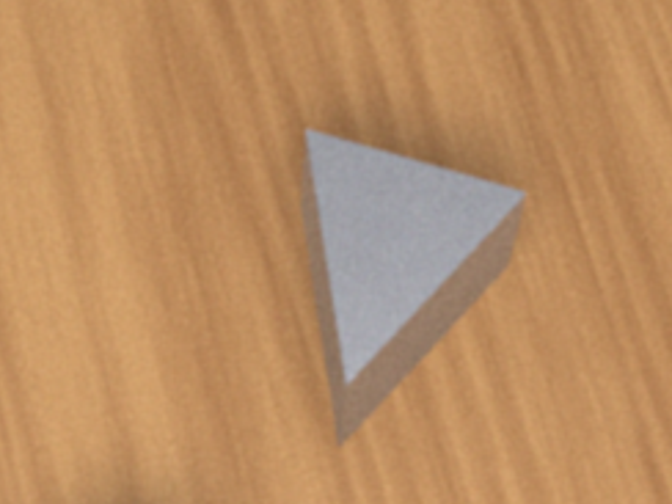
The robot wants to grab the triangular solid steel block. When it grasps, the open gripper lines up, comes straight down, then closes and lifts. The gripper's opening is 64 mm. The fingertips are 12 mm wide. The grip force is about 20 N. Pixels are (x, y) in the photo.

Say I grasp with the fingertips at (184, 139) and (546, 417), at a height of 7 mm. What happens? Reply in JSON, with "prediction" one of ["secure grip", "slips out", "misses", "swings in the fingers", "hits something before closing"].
{"prediction": "secure grip"}
